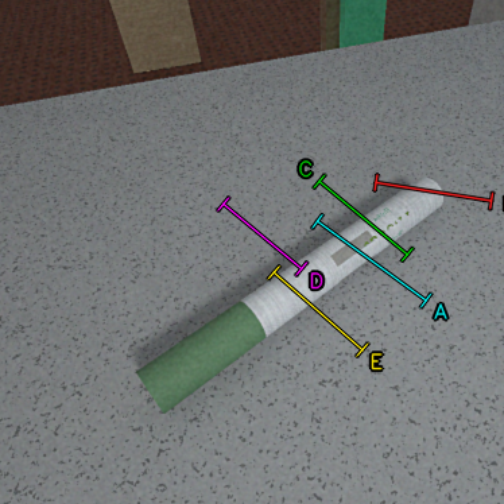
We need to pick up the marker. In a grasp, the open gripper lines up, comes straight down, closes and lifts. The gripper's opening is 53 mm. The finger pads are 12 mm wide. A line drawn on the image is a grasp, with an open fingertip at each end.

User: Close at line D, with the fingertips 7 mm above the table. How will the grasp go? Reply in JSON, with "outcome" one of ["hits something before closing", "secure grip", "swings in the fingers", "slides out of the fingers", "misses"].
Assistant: {"outcome": "hits something before closing"}
